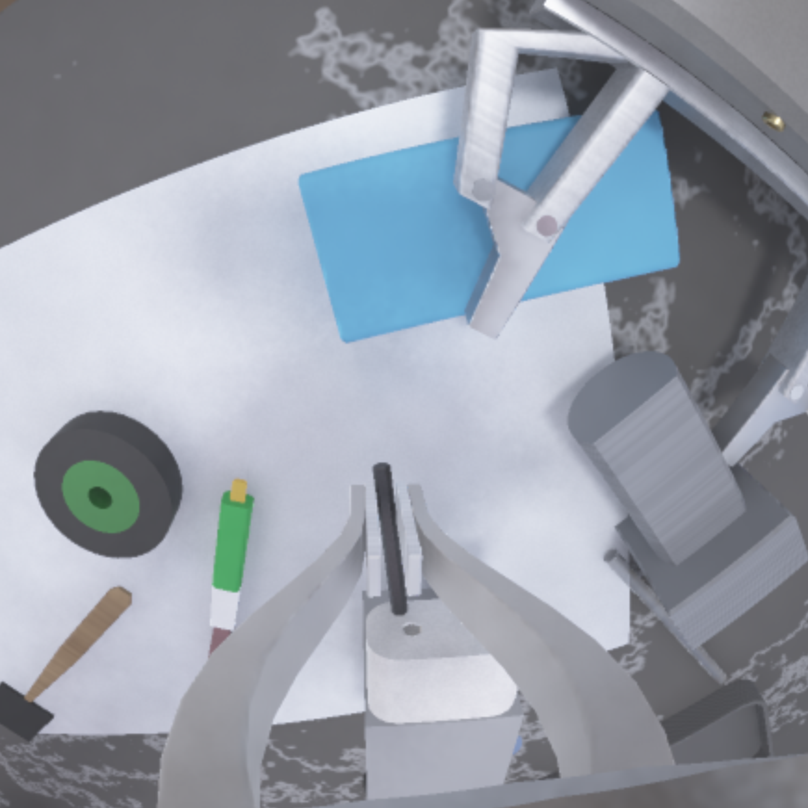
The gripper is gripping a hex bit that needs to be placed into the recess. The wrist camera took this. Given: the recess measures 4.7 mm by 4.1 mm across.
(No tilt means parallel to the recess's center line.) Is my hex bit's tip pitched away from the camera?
No.
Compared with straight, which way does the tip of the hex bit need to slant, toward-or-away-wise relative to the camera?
Away from the camera
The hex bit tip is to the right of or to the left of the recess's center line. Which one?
Left
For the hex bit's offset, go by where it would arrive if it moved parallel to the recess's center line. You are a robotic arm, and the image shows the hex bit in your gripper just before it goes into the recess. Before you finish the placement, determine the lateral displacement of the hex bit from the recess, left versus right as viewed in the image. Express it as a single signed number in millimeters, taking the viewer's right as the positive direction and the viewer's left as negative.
-3.1 mm
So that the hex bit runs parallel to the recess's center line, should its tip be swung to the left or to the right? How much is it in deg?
Left, 7°
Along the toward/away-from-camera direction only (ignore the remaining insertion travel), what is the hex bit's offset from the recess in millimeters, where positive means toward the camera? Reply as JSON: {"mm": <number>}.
{"mm": -5.6}
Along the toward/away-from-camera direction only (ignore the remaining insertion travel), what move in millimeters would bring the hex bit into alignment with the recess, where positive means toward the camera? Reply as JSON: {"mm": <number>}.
{"mm": 5.6}
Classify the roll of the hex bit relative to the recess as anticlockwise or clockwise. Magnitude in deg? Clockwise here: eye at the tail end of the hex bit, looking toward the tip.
Can't tell exactly from this view: somewhere between 13° anticlockwise and 50° anticlockwise. I'd look again from closer, or from another side.
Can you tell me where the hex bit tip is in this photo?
(399, 612)
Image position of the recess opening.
(411, 628)
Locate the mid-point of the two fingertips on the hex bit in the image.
(385, 498)
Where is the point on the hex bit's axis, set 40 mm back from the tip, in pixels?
(381, 469)
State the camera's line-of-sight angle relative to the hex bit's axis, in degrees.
55°
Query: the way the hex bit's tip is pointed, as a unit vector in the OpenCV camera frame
[0.13, 0.97, 0.20]
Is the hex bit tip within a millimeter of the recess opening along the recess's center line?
Yes
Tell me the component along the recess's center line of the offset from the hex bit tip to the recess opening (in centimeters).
0.04 cm
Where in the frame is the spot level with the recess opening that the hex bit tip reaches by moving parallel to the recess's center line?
(399, 613)
